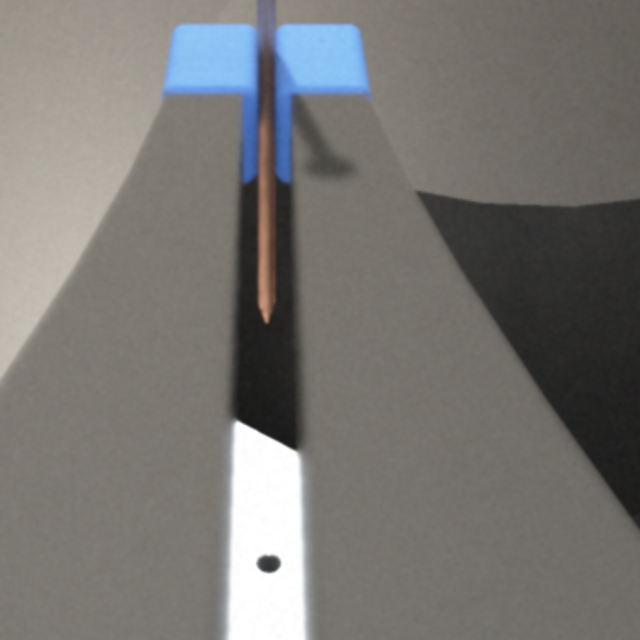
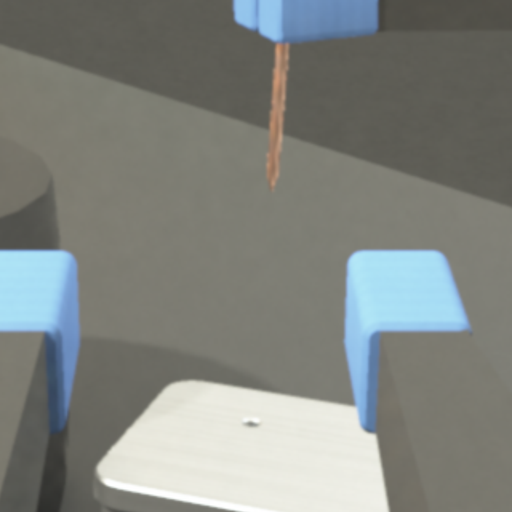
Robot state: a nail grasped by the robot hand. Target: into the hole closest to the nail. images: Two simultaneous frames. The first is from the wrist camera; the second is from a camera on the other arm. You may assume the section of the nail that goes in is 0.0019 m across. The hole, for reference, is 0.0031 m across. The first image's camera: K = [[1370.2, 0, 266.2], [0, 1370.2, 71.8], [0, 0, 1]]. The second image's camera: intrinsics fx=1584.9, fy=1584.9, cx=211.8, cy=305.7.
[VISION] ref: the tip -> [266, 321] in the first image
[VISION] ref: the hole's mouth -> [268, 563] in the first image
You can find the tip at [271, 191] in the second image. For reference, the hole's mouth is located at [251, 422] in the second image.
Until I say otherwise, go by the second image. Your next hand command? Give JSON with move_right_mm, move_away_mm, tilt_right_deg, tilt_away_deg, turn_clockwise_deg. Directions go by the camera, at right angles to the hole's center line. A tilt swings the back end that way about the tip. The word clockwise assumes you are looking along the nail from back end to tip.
{"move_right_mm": -0.4, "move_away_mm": 0.2, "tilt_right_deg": 0, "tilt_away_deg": 0, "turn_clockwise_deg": 0}
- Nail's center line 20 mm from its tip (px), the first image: [266, 177]
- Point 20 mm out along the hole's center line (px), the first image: [269, 450]
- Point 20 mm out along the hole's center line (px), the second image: [260, 311]
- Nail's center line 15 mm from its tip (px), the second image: [278, 99]
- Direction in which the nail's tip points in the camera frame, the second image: [-0.06, 0.94, 0.33]
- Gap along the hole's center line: 40.6 mm
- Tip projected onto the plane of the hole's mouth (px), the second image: [253, 423]
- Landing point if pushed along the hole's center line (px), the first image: [266, 564]
